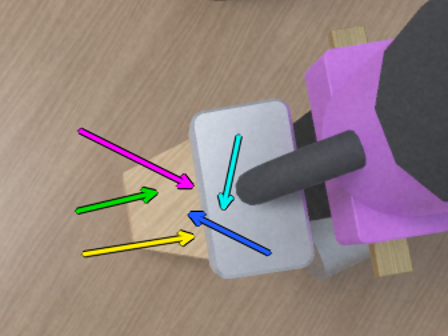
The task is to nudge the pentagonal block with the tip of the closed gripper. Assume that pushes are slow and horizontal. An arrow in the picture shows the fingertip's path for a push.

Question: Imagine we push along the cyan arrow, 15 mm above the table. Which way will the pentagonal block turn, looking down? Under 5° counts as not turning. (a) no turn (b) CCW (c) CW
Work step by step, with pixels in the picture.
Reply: The push goes from (238, 136) to (223, 206).
In the picture, it goes mostly down.
The center of mass is at (177, 204).
The push's line passes right of the center of mass.
Pushing down, right of the center of mass, turns it clockwise.
Answer: c
